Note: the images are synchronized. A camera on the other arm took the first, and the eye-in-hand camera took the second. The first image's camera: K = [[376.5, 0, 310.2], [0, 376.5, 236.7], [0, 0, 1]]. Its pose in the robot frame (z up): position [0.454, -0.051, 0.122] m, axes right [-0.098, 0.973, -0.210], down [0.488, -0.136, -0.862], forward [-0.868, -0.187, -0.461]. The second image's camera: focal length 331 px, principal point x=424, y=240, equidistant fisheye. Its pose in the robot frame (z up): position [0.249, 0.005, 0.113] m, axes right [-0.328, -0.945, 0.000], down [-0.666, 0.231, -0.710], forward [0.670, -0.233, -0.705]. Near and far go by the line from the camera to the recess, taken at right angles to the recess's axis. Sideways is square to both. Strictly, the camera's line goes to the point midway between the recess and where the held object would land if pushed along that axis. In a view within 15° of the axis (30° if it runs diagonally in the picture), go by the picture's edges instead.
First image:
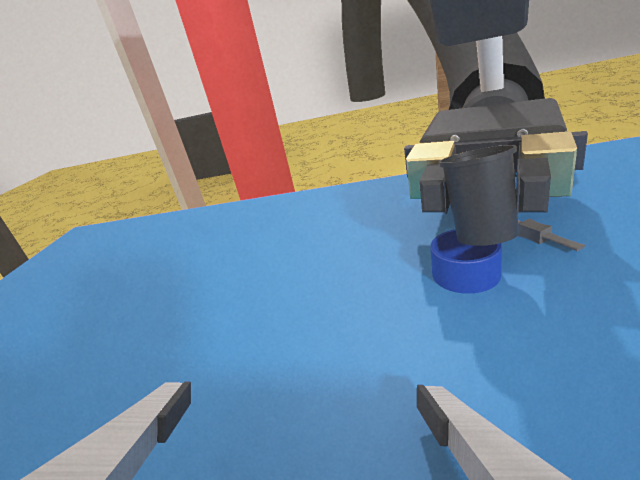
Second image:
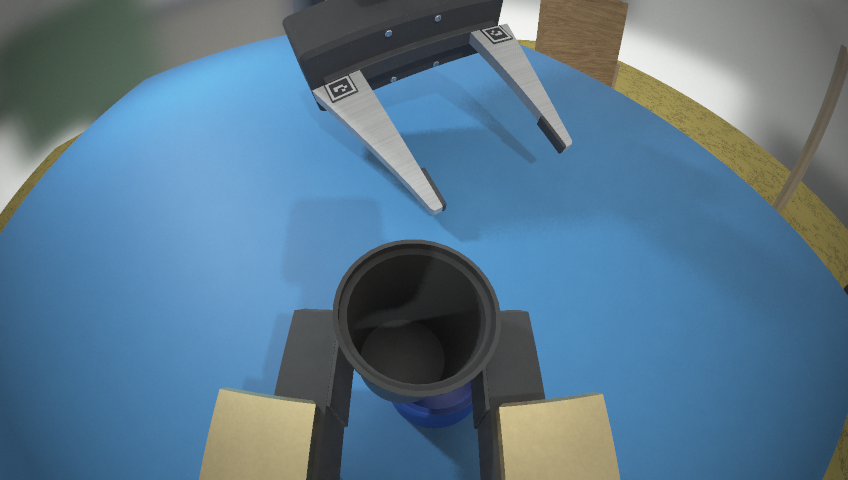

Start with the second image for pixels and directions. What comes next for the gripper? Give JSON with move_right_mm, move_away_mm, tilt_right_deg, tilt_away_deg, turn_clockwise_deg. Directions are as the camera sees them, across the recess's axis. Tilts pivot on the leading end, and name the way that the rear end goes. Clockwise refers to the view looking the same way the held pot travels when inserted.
{"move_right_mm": 10.0, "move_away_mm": 0.1, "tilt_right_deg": -8, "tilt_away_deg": 11, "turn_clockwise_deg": 0}
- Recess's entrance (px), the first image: x=464, y=244
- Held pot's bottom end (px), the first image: x=487, y=235
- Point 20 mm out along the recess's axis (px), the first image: x=464, y=207
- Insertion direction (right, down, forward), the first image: [0.21, 0.86, 0.46]
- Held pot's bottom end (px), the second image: x=402, y=359
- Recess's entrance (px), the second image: x=436, y=364
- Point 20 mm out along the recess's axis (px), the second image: x=438, y=333
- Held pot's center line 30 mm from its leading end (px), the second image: x=413, y=326
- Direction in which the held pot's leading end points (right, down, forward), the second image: [-0.14, 0.56, 0.82]
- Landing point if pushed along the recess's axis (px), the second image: x=403, y=365
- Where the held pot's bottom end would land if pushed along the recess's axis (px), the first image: x=487, y=244
